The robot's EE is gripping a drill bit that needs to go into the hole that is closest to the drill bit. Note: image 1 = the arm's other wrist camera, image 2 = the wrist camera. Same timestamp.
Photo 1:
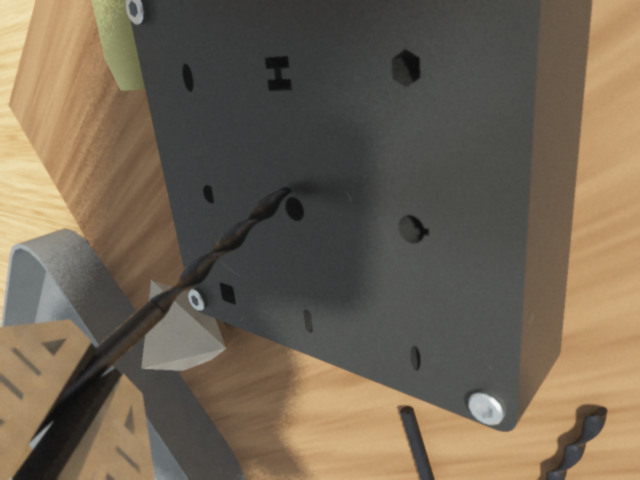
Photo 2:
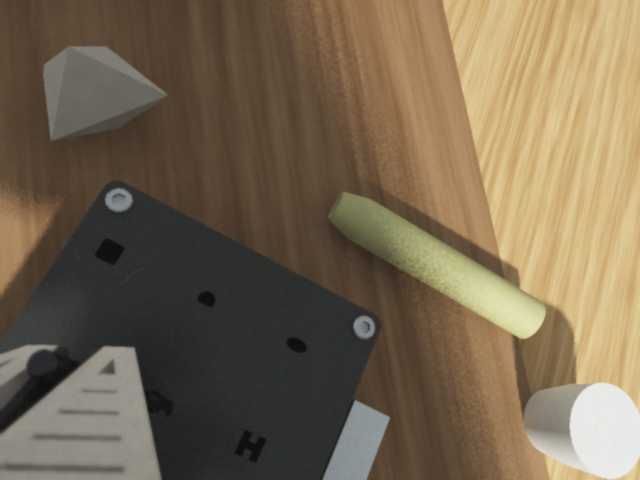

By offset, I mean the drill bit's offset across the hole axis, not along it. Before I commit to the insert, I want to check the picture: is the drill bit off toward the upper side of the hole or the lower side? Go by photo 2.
It's off toward the lower side in the picture.
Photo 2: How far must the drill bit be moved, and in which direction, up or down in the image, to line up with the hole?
1.7 mm up
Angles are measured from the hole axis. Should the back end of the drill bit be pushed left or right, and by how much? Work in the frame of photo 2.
Right, 17°
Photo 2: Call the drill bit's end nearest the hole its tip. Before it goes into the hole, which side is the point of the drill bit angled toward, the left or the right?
It's angled toward the right.
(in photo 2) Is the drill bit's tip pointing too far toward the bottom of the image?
Yes
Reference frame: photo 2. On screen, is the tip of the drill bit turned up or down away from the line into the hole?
down
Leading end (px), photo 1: (285, 190)
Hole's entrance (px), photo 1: (294, 209)
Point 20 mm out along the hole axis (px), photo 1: (225, 239)
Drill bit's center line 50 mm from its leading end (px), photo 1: (97, 362)
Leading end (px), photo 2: (169, 408)
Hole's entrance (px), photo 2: (152, 401)
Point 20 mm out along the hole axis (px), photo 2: (150, 407)
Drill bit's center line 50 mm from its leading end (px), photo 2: (89, 380)
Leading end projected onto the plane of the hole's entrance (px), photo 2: (169, 407)
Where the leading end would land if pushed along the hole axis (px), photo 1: (290, 188)
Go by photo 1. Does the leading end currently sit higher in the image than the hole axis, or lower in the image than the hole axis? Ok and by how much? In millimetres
Higher, 4.4 mm
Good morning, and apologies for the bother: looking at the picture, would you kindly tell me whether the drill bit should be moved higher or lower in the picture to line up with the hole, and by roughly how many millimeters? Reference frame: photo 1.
Lower, by 4.4 mm
